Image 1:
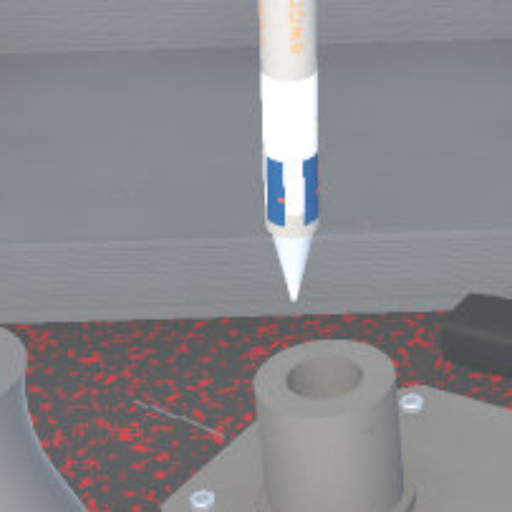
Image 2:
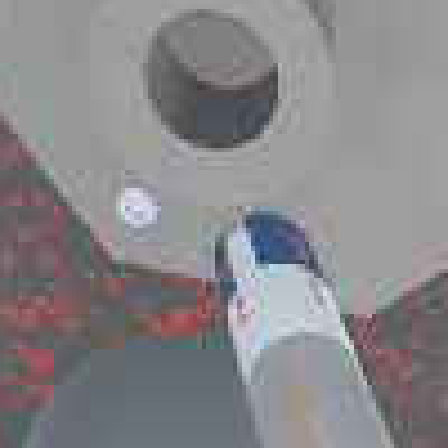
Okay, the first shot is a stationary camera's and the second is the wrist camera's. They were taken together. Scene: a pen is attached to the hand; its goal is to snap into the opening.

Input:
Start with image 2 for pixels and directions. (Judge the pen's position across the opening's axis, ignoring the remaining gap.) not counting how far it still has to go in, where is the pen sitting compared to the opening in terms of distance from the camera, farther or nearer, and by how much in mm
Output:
farther, 4.4 mm
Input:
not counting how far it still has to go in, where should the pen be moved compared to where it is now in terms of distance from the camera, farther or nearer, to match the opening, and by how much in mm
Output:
nearer, 4.4 mm
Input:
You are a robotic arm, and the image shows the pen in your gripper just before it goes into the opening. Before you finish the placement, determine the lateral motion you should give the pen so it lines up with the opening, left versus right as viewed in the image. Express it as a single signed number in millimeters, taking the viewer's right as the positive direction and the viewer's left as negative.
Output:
-4.7 mm
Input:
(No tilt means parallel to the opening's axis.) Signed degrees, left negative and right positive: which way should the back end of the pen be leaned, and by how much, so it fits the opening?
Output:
-7.8°
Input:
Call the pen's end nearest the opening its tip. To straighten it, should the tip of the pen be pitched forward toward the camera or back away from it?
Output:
The tip should be pitched forward toward the camera.
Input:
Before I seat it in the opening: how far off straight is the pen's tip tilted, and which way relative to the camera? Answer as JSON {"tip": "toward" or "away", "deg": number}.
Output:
{"tip": "away", "deg": 2.9}
